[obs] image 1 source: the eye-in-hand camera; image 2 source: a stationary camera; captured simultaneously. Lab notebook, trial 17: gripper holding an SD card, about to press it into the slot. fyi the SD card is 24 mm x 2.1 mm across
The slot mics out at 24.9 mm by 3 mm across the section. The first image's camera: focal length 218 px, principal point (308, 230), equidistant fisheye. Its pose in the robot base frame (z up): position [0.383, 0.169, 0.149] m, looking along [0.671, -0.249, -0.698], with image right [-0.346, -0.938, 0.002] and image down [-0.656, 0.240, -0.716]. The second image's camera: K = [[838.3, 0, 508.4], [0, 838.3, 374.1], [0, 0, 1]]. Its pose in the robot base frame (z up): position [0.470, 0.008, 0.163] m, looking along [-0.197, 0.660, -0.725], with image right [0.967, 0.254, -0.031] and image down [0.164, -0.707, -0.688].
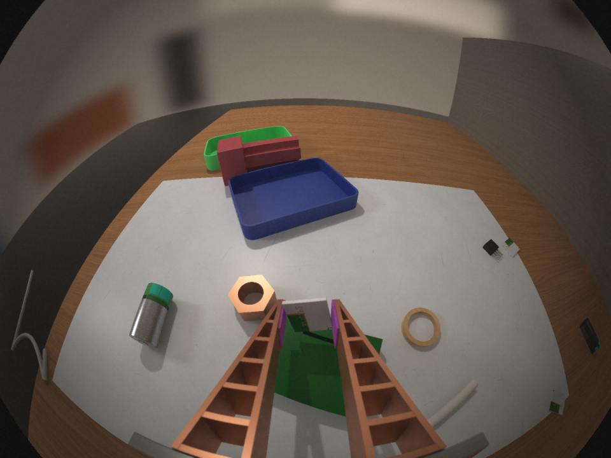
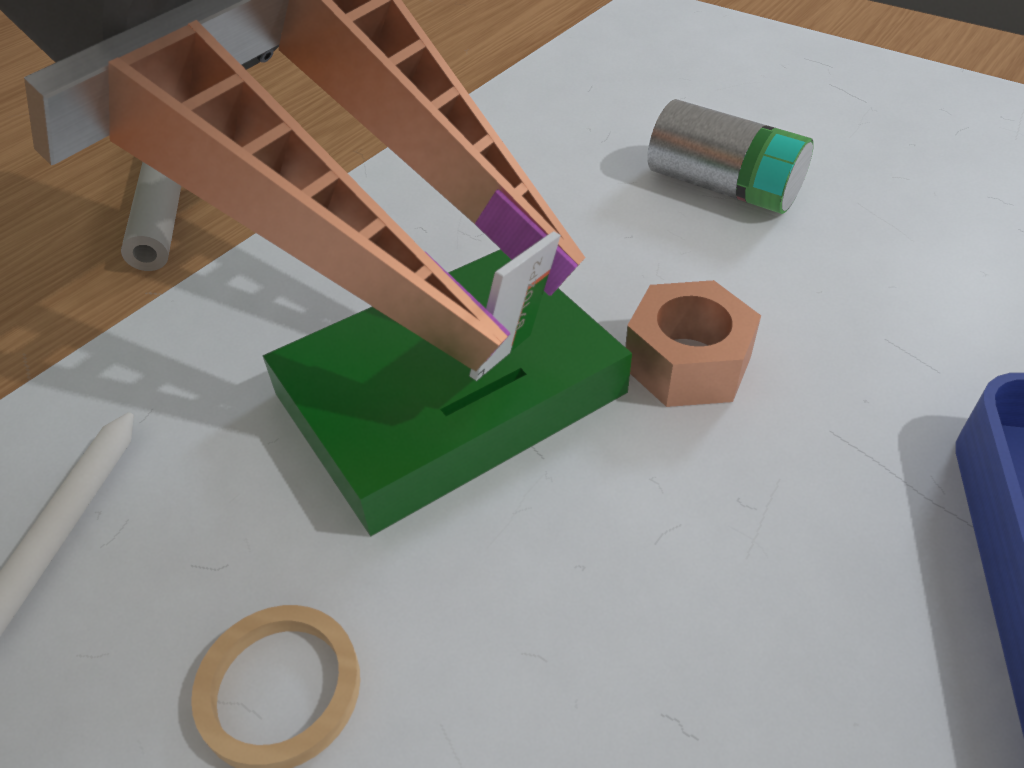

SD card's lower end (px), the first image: (313, 329)
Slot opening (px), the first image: (320, 337)
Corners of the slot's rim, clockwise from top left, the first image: (304, 329), (338, 341), (337, 345), (302, 333)
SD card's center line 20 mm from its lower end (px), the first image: (308, 313)
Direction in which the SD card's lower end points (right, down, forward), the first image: [0.17, 0.81, 0.56]
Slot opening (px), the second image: (484, 391)
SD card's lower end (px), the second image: (501, 355)
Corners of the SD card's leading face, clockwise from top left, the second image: (469, 376), (523, 332), (530, 336), (476, 381)
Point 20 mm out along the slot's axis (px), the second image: (479, 335)
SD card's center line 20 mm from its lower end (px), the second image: (518, 293)
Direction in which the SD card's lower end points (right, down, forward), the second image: [-0.21, 0.71, 0.67]
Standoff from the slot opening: 10.2 mm
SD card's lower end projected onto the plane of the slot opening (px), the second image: (502, 383)
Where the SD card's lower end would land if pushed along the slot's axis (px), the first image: (313, 334)
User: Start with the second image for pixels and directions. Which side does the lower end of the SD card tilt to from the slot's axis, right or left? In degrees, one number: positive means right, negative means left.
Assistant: -13.8
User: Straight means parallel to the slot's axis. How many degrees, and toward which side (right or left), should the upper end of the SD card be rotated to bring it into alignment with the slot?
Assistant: 13.8° to the left
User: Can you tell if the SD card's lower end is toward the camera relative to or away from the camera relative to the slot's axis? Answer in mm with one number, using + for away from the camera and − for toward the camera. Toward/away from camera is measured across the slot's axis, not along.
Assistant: 2.4
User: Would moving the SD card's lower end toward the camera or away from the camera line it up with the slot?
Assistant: Toward
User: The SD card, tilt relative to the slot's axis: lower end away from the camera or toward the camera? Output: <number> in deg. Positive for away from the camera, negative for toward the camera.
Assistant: -2.1
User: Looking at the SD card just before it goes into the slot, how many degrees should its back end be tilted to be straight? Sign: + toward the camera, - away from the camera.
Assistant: +2.1°
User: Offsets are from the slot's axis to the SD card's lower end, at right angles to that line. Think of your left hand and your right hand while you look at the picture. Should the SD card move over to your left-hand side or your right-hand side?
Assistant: It should move over to the left-hand side.
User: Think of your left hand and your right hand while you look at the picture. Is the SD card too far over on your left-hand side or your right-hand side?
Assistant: It's too far over on the right-hand side.
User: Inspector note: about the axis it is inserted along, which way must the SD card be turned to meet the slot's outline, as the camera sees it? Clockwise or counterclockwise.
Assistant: clockwise
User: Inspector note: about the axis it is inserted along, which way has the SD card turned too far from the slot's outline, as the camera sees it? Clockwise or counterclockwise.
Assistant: counterclockwise
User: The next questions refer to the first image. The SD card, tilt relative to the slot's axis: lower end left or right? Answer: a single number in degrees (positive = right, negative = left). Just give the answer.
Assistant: 11.3
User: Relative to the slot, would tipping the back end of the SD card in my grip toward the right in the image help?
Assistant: Yes
